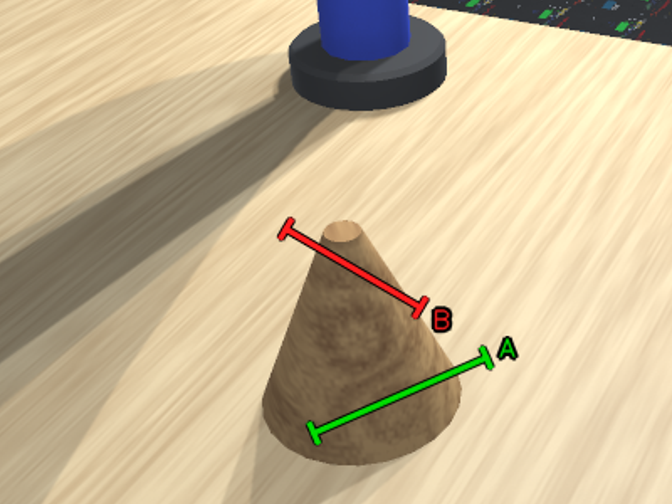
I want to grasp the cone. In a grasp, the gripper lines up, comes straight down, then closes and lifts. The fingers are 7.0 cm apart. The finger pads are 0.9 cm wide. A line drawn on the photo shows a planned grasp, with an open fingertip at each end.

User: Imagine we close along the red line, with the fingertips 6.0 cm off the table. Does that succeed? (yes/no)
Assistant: yes
